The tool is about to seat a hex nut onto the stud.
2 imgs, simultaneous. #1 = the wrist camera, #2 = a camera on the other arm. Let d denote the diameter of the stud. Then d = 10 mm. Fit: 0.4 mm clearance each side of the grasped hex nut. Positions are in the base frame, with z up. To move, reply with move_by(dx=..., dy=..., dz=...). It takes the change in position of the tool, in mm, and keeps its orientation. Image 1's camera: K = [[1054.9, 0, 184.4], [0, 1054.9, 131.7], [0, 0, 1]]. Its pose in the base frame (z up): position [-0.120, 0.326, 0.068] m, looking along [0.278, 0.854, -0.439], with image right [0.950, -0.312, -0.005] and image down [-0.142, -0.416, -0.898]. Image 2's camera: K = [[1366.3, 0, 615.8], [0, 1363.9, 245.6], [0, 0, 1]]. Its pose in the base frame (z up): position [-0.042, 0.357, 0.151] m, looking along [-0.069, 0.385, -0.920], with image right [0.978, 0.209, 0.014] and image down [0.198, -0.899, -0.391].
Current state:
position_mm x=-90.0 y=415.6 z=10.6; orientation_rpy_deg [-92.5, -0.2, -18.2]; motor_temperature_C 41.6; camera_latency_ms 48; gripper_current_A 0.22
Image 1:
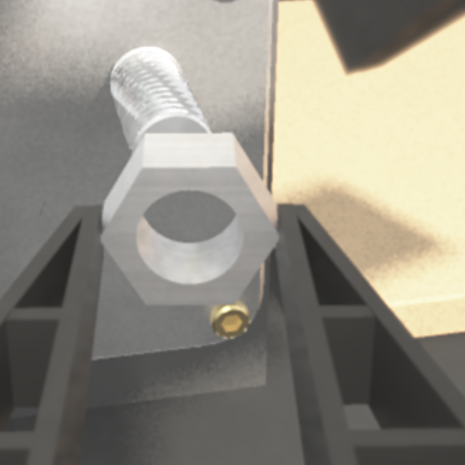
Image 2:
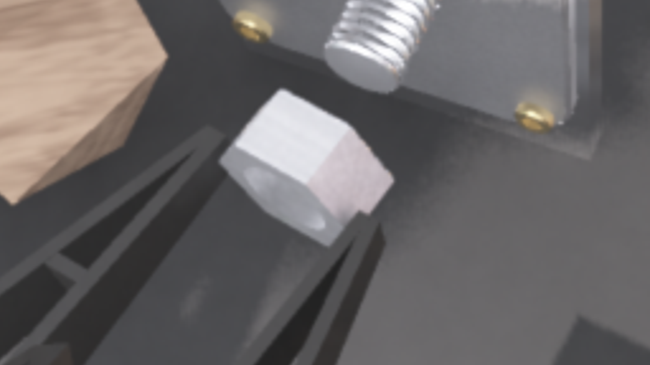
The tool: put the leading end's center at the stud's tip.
move_by(dx=1.3, dy=9.5, dz=1.1)

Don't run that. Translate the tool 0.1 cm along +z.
move_by(dx=0.0, dy=0.0, dz=1.0)
